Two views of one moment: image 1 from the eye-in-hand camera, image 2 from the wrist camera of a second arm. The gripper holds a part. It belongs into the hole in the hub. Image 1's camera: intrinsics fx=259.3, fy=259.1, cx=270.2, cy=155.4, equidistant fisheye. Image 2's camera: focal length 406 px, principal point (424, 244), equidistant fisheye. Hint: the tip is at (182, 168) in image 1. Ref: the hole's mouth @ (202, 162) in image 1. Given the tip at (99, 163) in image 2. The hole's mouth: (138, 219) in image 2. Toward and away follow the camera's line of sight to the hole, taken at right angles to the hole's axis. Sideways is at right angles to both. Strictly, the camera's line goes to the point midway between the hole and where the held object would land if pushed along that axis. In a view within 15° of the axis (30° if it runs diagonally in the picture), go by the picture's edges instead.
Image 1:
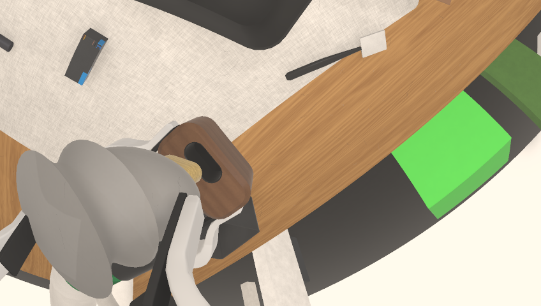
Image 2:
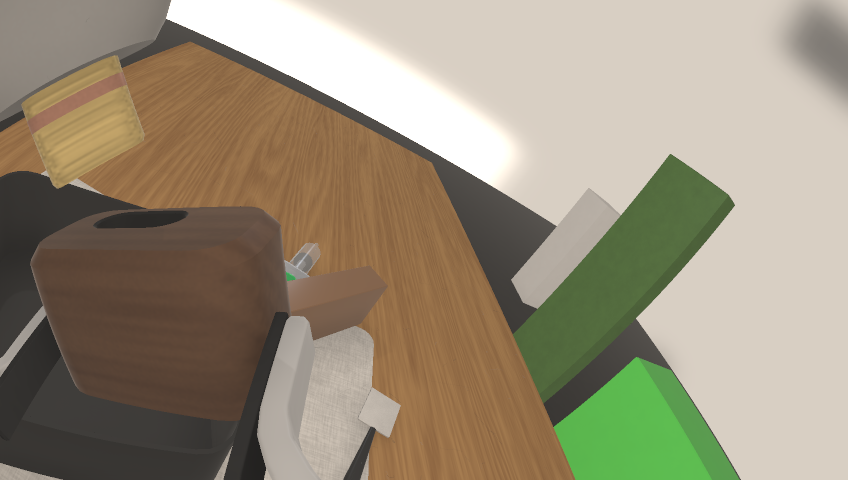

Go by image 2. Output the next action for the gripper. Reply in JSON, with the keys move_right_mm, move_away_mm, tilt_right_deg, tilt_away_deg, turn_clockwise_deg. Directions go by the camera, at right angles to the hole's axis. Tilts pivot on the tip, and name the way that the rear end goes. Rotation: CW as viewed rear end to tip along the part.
{"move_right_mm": 5.6, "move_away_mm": 0.0, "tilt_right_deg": 17, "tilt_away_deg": 0, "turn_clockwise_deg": 40}

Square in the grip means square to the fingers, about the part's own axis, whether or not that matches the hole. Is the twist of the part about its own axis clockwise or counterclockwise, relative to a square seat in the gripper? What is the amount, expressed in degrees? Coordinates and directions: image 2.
12° clockwise
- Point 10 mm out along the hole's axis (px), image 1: (196, 170)
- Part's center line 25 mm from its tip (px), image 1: (139, 186)
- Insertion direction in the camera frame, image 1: [-0.02, -0.26, 0.97]
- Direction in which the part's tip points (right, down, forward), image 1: [0.27, -0.19, 0.94]
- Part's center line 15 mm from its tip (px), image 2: (69, 81)
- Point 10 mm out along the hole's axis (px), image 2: (130, 162)
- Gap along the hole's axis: 10.9 mm
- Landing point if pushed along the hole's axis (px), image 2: (109, 225)
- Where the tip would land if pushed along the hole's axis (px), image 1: (190, 160)

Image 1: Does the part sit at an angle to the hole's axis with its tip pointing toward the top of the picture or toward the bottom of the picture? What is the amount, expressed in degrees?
3° down

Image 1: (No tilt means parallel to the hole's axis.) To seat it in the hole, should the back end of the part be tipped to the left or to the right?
right

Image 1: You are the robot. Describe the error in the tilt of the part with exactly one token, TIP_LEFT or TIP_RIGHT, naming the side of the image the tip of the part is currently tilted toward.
TIP_RIGHT
